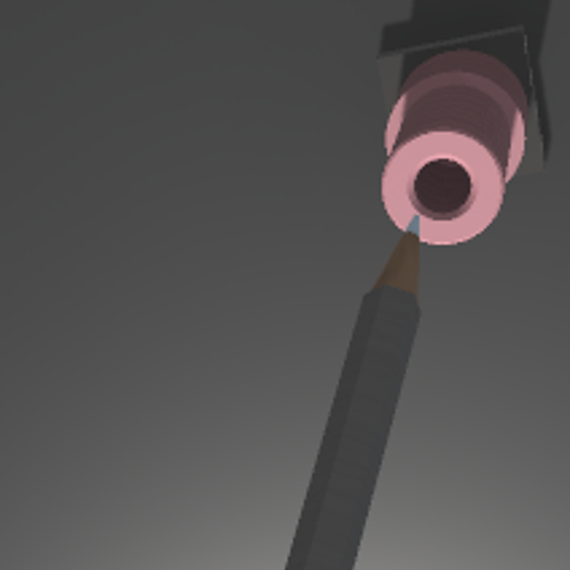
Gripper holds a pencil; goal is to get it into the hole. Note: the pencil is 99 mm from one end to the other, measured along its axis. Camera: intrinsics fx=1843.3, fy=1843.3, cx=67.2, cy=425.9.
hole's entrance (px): (442, 187)
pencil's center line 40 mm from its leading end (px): (345, 475)
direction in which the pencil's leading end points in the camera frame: [0.30, -0.79, 0.53]
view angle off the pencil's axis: 49 degrees
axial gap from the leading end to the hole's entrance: 28 mm
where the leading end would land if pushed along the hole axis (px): (433, 158)
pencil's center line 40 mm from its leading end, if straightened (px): (385, 324)

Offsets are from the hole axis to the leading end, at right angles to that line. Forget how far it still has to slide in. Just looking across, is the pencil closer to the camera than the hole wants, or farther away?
closer

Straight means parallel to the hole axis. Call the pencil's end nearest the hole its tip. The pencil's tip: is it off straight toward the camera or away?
Toward, by 32°.

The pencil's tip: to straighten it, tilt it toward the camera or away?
Away, by 32°.
